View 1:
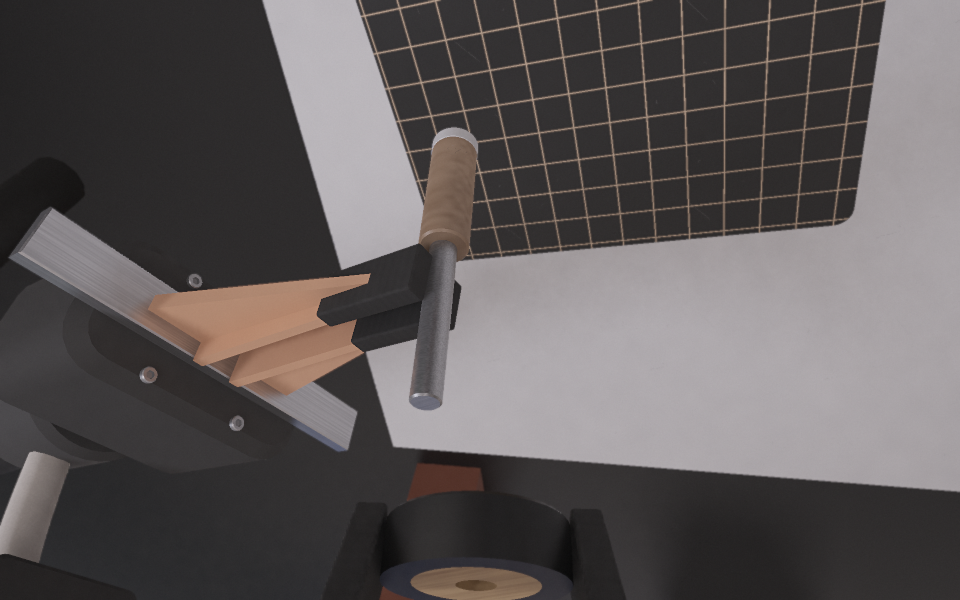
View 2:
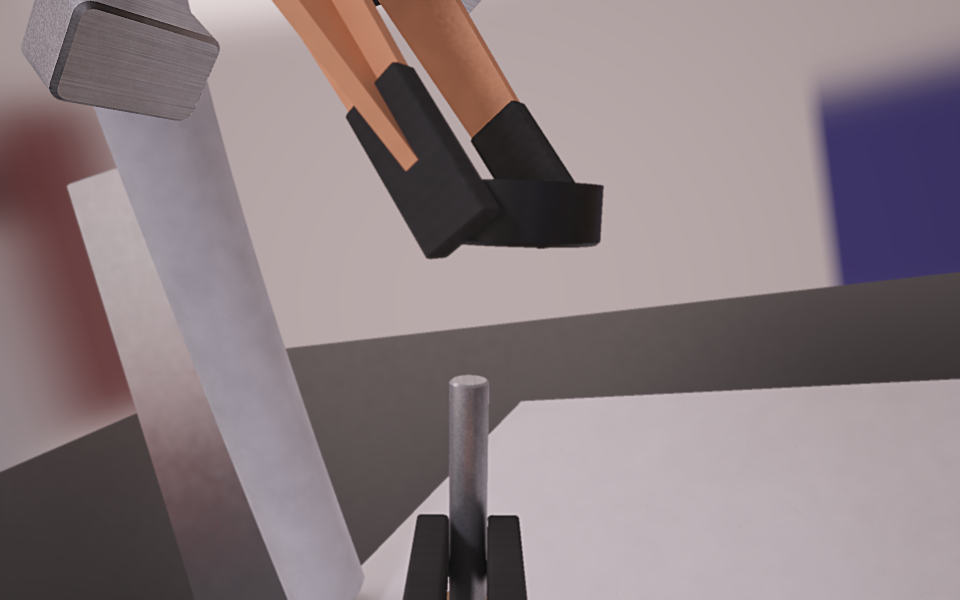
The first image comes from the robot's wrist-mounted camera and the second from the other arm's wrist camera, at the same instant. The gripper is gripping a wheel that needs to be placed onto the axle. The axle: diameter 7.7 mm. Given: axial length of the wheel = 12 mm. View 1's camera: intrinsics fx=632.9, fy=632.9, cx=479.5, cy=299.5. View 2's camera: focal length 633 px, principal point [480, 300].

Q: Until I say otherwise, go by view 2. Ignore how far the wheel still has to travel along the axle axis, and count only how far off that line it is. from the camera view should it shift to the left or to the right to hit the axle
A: to the left
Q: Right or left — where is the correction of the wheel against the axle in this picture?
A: Left
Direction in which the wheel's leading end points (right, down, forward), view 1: [0.03, -0.79, 0.61]
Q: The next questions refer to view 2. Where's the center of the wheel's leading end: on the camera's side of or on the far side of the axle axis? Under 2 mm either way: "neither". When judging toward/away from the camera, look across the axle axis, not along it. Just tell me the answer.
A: Far side
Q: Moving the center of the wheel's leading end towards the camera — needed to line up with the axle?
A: Yes
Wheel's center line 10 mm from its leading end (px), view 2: [511, 192]
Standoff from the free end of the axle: 26.3 mm
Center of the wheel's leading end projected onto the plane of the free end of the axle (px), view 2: [507, 365]
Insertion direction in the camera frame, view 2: [-0.01, 0.99, 0.16]
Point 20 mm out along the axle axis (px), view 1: [415, 488]
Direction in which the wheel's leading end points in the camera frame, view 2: [-0.03, 0.99, 0.15]
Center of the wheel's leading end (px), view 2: [509, 241]
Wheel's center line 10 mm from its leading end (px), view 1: [476, 575]
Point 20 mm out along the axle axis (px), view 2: [470, 278]
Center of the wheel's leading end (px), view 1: [478, 523]
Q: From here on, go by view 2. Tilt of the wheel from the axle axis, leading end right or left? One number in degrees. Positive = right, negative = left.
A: -1
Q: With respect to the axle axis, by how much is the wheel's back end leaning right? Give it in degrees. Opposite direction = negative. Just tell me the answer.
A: 1
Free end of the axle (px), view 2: [469, 379]
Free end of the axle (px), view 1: [425, 403]
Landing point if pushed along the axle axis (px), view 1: [484, 408]
